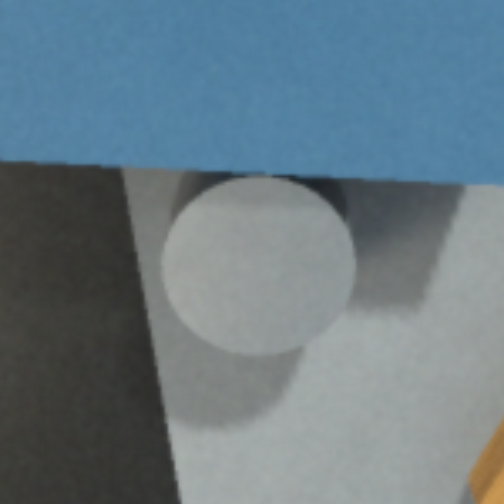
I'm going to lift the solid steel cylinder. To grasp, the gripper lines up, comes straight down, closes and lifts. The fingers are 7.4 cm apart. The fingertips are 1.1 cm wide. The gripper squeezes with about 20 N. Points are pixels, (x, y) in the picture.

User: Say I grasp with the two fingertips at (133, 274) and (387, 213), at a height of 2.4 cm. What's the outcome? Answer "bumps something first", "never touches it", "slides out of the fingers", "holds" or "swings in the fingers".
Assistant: holds
